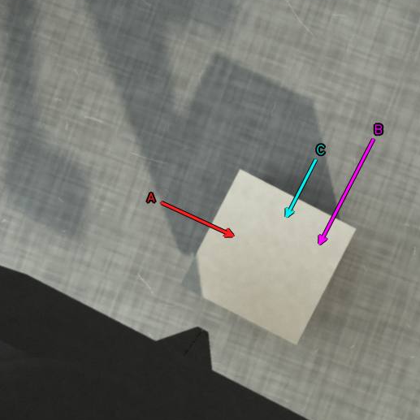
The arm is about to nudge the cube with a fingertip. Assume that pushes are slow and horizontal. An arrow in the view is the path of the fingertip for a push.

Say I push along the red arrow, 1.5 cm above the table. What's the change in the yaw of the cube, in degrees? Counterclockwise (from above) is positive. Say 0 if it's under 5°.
0
